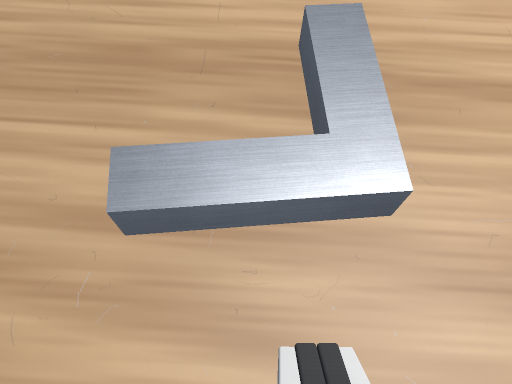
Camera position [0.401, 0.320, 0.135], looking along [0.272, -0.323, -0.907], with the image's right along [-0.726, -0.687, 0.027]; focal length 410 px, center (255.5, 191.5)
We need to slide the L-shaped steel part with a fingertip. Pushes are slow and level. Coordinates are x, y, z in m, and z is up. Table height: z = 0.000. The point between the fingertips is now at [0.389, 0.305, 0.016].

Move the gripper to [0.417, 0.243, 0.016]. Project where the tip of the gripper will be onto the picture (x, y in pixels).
[368, 160]

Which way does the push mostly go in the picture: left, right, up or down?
up

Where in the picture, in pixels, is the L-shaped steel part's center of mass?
[293, 140]

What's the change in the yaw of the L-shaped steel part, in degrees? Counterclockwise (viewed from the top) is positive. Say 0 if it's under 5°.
16

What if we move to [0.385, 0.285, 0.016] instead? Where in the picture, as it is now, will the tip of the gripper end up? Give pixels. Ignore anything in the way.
[371, 322]
